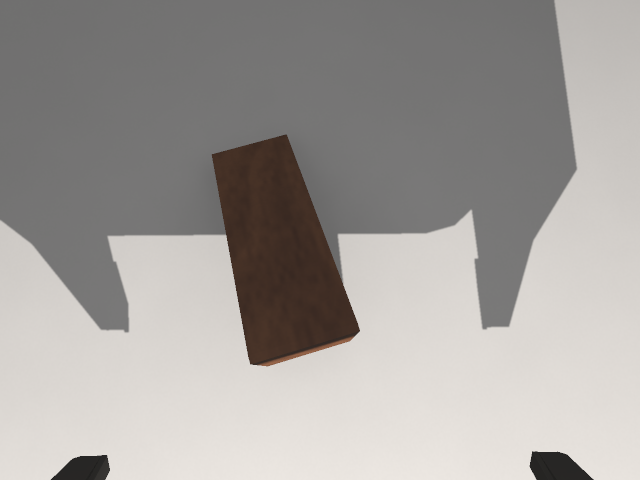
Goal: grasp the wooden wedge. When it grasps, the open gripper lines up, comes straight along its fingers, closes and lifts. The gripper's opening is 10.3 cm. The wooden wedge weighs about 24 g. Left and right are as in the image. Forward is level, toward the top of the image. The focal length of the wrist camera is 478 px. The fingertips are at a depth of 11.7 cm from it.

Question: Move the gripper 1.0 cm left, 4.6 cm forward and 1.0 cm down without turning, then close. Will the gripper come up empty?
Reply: No.

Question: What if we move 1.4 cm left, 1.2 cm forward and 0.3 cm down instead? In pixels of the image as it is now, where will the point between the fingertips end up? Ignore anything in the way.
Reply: [267, 405]

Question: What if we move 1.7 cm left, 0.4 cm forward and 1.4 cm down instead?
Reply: [259, 433]

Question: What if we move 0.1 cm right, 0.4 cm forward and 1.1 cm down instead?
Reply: [323, 438]
